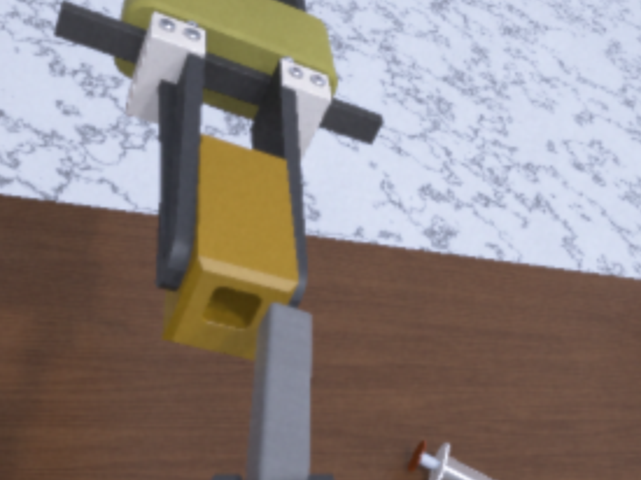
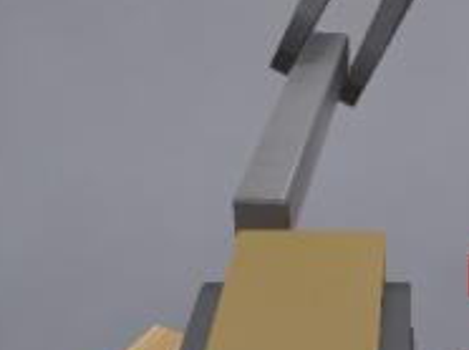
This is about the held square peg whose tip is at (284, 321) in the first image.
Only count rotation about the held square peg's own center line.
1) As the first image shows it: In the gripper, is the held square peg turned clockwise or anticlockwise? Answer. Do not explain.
Clockwise

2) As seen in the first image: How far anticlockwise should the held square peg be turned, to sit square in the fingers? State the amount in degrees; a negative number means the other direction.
25.5

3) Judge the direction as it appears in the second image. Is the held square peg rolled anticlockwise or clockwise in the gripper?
Anticlockwise
